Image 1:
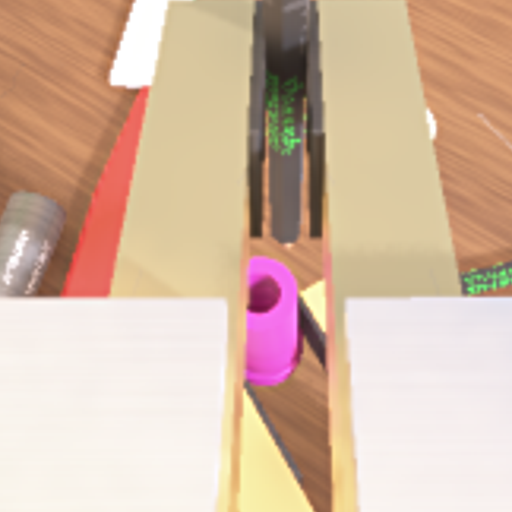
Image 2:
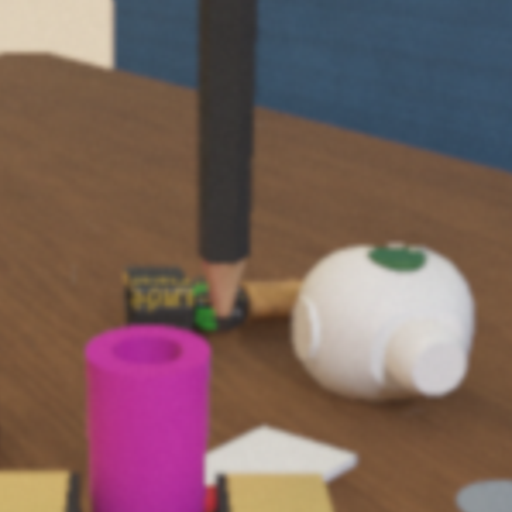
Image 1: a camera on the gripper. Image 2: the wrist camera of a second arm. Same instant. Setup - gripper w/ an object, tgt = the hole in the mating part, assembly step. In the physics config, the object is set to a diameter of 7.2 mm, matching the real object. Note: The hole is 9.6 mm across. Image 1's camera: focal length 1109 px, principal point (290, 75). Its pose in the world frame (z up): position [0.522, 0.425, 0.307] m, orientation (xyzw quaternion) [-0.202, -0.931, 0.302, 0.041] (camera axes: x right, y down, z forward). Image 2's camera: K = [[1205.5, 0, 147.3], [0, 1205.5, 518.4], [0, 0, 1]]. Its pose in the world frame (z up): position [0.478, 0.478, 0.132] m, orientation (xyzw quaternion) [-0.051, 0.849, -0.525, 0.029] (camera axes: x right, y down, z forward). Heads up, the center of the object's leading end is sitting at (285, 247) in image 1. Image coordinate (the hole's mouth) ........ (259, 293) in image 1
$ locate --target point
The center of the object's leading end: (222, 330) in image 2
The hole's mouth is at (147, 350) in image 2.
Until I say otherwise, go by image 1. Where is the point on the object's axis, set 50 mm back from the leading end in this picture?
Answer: (285, 158)

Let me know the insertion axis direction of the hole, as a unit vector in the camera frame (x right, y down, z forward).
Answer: [0.00, 0.51, 0.86]

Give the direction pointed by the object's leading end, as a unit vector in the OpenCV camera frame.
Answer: [0.00, 0.47, 0.88]

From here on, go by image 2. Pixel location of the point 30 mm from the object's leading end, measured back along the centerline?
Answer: (226, 112)

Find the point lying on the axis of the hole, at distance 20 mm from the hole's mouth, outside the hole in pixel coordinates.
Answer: (147, 203)

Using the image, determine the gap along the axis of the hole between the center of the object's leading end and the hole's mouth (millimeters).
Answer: 0 mm

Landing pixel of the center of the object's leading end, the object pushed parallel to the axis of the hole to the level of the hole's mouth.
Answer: (222, 331)

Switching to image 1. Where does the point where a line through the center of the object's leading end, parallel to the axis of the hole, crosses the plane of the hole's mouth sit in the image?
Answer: (285, 247)

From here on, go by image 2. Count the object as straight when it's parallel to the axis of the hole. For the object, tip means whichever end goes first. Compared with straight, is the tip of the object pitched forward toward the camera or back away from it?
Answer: The tip is pitched back away from the camera.

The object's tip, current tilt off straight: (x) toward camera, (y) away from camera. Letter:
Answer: y

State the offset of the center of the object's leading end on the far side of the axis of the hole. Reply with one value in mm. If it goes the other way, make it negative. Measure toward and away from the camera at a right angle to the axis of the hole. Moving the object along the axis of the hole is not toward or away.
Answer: 7

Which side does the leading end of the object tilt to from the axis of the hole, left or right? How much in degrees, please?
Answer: right, 1.0°

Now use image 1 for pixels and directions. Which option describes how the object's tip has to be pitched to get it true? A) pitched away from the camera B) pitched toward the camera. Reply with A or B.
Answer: B

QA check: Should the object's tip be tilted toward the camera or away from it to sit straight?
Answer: The tip should be tilted 3.1° toward the camera.
